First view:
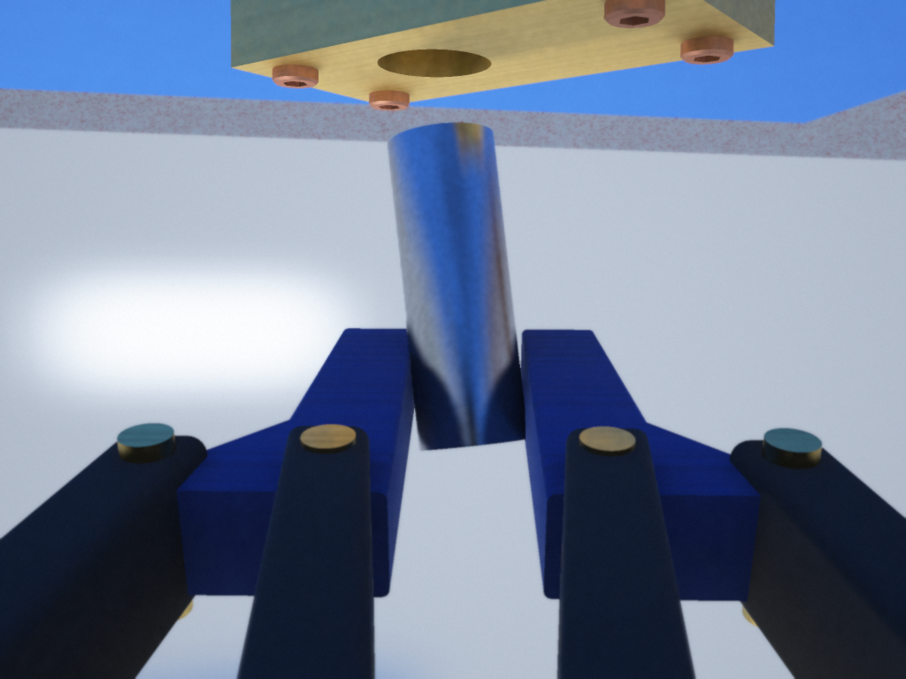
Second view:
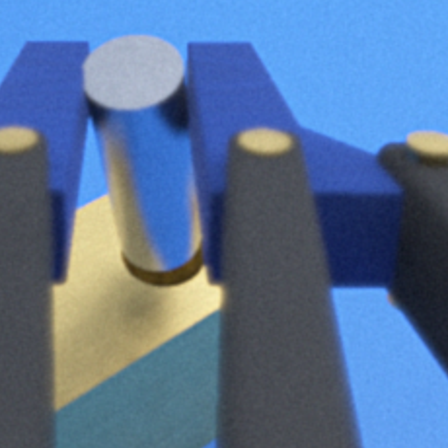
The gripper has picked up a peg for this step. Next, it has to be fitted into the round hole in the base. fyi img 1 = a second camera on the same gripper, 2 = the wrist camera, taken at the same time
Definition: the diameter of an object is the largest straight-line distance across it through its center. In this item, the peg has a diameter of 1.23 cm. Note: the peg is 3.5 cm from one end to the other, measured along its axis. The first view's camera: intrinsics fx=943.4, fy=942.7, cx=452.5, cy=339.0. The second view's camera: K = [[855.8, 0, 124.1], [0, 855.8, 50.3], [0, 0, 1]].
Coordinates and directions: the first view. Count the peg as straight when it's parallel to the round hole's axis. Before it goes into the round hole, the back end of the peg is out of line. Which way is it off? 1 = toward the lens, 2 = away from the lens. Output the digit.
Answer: 1
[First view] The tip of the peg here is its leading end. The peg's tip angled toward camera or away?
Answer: away
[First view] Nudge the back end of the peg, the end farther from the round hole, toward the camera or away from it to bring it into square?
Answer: Away from it
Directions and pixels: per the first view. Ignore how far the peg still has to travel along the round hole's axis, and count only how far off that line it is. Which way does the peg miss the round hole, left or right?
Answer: right
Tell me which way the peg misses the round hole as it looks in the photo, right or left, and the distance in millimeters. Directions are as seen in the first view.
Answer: Right, 1 millimeter
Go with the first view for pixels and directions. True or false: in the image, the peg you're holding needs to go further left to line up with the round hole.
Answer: True
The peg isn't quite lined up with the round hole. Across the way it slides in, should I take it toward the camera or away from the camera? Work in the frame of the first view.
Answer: away
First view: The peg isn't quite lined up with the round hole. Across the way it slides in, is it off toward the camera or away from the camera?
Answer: toward
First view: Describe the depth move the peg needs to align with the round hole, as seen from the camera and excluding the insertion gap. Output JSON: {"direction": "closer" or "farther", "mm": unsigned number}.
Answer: {"direction": "farther", "mm": 5}
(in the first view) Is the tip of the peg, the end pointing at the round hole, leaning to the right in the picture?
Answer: No
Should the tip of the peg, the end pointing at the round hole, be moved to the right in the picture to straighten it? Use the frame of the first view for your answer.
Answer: Yes
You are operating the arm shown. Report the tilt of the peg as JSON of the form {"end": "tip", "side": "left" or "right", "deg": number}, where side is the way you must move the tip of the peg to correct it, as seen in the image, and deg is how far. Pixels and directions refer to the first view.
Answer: {"end": "tip", "side": "right", "deg": 6}
